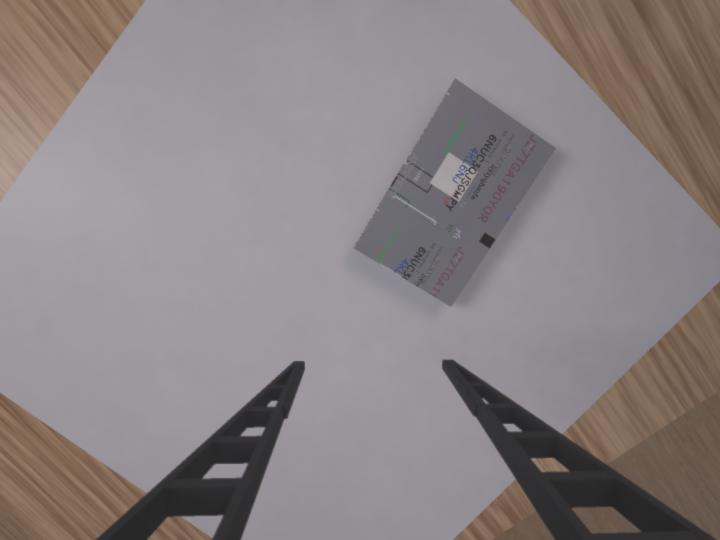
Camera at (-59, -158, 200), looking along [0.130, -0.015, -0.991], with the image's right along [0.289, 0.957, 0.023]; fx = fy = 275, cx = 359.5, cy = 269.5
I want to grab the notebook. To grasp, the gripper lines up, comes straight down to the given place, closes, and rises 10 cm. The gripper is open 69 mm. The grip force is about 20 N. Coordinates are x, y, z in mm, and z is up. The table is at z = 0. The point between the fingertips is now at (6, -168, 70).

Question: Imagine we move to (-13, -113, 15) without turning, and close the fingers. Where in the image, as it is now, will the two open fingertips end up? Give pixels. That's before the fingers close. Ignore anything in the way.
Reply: (385, 279) and (485, 279)

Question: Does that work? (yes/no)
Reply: no
